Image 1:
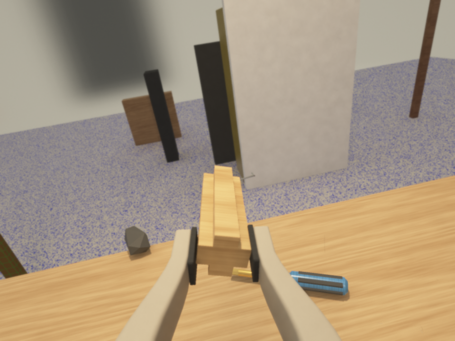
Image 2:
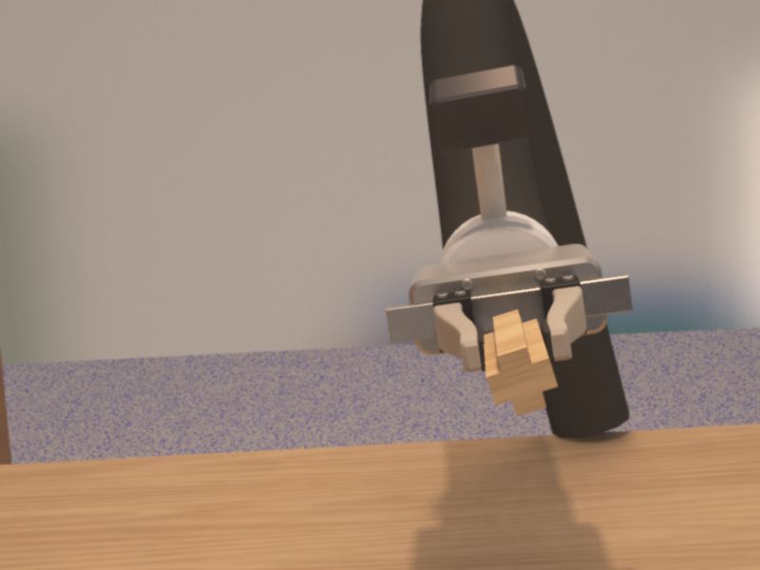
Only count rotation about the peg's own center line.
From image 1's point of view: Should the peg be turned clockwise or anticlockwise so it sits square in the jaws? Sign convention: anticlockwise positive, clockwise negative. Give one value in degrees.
10

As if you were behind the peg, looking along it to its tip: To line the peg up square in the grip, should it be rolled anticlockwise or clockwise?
anticlockwise
